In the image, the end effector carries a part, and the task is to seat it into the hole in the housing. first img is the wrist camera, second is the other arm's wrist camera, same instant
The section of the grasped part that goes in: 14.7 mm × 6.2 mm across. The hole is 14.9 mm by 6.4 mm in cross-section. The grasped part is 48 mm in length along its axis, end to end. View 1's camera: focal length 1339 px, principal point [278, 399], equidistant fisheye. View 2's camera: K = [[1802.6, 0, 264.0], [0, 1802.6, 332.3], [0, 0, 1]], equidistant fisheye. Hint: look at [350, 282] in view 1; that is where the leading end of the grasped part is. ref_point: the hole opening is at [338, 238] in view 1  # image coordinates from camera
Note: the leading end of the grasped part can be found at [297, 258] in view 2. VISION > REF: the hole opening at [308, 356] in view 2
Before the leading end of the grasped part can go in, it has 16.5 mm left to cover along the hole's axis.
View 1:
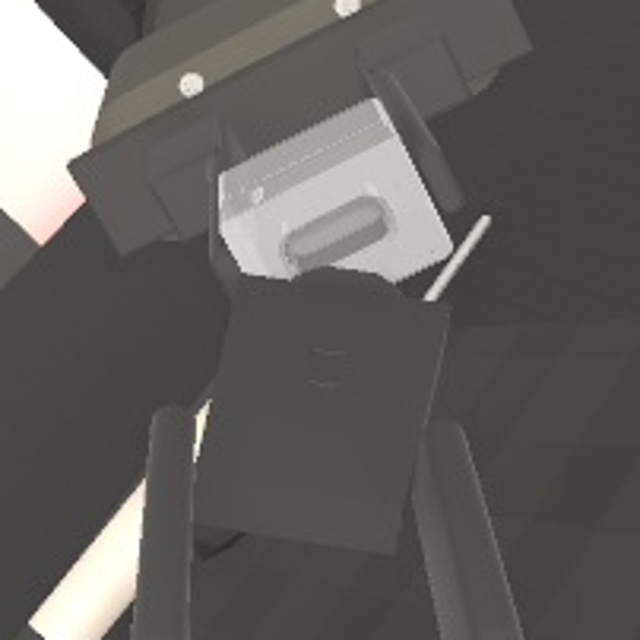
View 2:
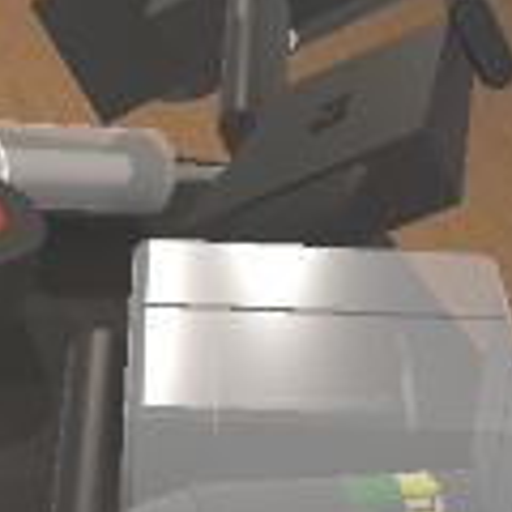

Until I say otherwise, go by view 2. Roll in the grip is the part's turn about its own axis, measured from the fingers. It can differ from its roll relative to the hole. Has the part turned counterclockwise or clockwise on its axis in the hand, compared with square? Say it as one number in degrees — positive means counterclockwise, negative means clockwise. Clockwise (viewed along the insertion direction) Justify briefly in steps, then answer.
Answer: Across its leading end, its midline runs from [287, 240] to [307, 276]
Square in the fingers, that would run from [287, 240] to [307, 276]
So it's rolled about 0°
Answer: 0
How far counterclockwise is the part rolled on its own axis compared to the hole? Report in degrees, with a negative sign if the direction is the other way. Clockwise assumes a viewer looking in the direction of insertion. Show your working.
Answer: Across its leading end, its midline runs from [287, 240] to [307, 276]
Matched to the hole, that would run from [299, 239] to [295, 277]
So it's rolled about 32° clockwise
Answer: -32
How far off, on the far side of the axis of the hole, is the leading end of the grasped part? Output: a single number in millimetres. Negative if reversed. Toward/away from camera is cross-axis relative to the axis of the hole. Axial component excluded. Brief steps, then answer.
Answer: View 2: leading end at [297, 258], hole at [308, 356]
View 1: leading end at [350, 282], hole at [338, 238]
Let g be the gap along the axis, d the offset away from view 2's camera, and s the offset to the right in view 2
s ≈ 0.0 mm
In view 2 it looks 8.4 mm out along the axis: 0.51 g - 0.86 d = 8.4
In view 1 it looks 5.6 mm out along the axis: 0.34 g + 0.94 d + 0.02 s = 5.6
Solving: g = 16.5 mm, d = 0.0 mm
Answer: 0.0
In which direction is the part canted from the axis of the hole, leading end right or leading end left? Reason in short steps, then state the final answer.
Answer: Leading end at [297, 258]
30 mm back along its center line: [353, 132]
If it were straight, that would be at [282, 122]
The difference has a component of 70.3 px right
At about 9.96 px/mm, that's 70.3 / 9.96 = 7.1 mm
Its rear end leans asin(7.1 / 30) = 14° that way, so its leading end points left
Answer: left
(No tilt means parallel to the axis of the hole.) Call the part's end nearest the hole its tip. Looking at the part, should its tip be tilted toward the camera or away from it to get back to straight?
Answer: away
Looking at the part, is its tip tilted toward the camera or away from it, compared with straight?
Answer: toward
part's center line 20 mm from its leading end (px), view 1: [330, 364]
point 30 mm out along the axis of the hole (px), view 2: [289, 192]
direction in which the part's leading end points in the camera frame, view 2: [-0.21, 0.46, -0.86]
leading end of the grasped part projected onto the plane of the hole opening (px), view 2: [308, 356]
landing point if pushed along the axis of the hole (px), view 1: [337, 238]
